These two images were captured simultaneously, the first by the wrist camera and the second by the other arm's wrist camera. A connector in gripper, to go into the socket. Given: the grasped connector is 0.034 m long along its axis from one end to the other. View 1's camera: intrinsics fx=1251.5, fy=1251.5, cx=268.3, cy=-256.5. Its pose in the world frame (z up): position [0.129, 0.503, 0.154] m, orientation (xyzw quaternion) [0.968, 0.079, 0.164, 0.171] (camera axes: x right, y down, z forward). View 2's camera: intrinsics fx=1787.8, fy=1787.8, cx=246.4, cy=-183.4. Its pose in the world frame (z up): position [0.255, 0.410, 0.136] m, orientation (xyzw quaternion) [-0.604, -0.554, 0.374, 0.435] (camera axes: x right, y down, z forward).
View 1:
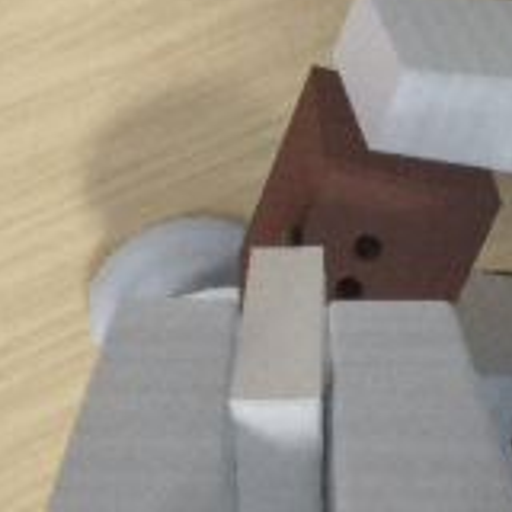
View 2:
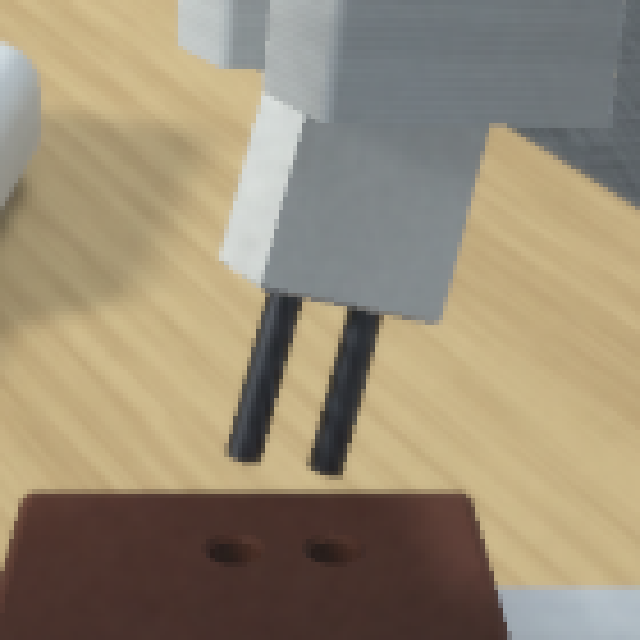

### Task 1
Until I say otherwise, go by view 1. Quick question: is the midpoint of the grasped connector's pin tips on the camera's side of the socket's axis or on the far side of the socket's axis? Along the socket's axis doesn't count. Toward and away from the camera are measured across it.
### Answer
Camera's side
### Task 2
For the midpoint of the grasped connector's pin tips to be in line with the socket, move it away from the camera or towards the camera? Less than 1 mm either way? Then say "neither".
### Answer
Away
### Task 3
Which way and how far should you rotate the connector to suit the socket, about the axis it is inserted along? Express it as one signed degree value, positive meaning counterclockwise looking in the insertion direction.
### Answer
-21°
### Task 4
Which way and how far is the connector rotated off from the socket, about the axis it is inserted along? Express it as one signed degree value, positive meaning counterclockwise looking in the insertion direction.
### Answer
+21°
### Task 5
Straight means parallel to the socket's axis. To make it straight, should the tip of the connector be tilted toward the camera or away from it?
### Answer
The tip should be tilted 18° toward the camera.
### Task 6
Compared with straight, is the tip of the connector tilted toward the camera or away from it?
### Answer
The tip is tilted 18° away from the camera.
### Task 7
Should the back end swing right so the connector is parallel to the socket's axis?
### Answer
Yes
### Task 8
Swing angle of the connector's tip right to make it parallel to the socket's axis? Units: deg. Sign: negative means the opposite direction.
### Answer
-3
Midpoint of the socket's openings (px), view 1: (358, 269)
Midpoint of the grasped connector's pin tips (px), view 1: (293, 262)
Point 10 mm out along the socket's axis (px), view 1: (369, 351)
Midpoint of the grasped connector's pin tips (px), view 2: (284, 464)
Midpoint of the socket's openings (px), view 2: (283, 548)
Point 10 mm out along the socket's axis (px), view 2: (284, 359)
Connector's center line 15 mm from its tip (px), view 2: (353, 196)
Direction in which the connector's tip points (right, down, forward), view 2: [-0.26, 0.96, -0.09]
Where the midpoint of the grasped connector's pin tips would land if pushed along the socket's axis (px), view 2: (284, 490)
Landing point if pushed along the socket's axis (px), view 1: (292, 251)
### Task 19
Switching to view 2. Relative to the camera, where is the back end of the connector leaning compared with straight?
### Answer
Away from the camera
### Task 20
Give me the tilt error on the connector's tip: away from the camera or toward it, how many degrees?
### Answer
Toward the camera, 10°
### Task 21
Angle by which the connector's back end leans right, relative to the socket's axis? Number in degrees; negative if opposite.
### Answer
15
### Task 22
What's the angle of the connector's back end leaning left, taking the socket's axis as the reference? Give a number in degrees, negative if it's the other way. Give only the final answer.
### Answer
-15
